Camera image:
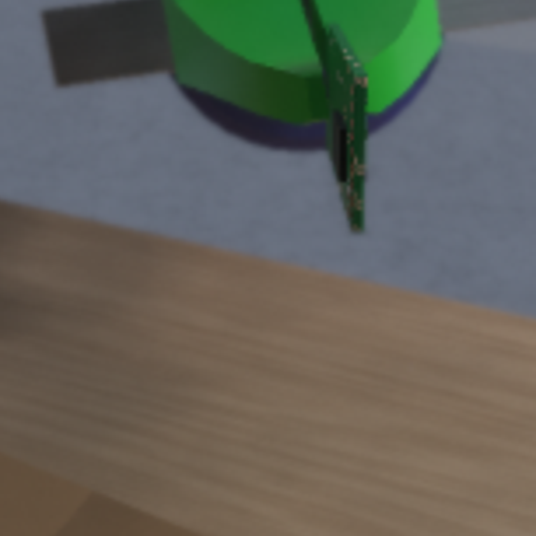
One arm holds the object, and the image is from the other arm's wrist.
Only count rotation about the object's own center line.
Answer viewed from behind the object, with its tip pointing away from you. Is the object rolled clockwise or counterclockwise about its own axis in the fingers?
Counterclockwise
